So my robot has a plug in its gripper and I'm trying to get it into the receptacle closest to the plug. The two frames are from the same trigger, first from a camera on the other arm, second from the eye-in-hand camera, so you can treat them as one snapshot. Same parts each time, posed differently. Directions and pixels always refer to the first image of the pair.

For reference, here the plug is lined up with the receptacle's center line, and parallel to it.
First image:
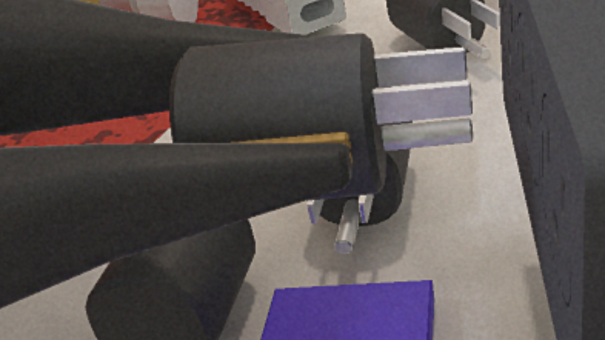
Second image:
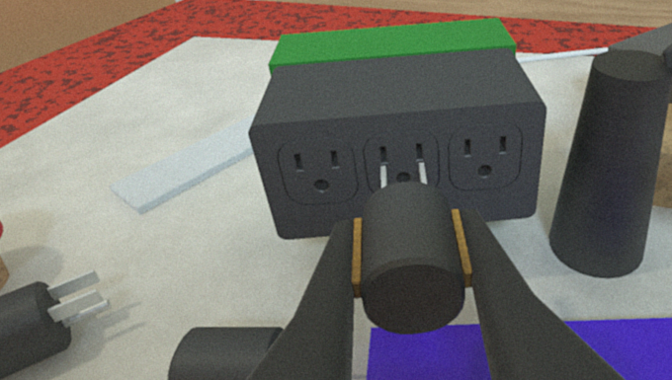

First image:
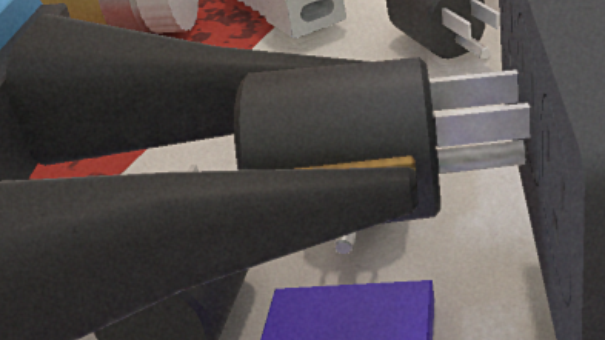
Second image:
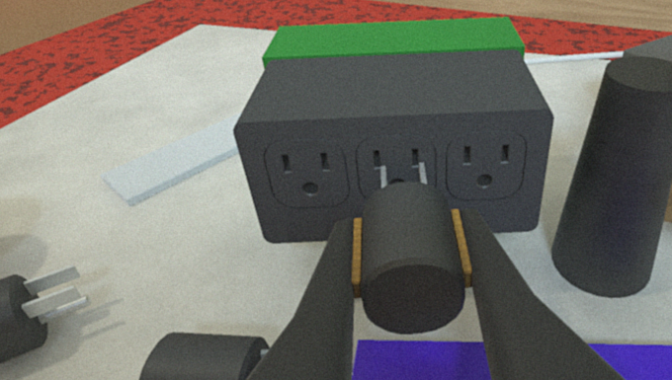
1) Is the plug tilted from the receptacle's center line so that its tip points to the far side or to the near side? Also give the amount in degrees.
far side, 2°
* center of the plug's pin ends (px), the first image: x=525, y=126
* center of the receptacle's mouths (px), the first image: x=528, y=98
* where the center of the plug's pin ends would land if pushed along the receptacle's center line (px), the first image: x=530, y=125
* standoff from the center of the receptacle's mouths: 0.9 mm

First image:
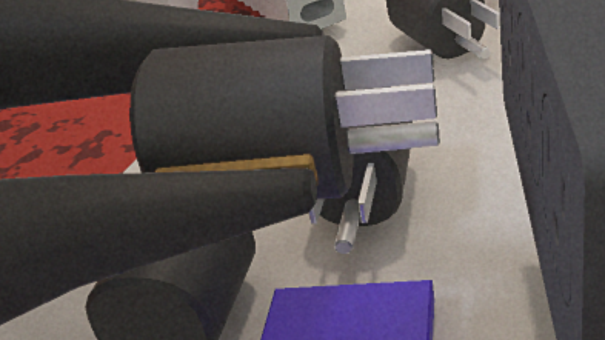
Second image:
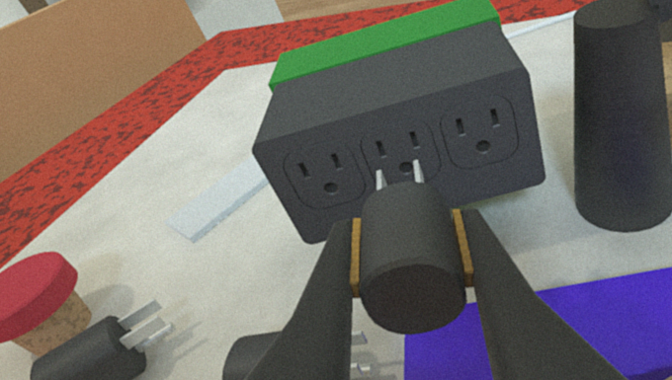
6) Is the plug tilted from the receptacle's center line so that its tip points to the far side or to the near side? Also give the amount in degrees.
0°
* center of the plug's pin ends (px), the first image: x=437, y=106
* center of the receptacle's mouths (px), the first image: x=528, y=98
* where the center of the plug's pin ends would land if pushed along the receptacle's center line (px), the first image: x=528, y=98
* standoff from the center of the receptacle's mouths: 17.1 mm
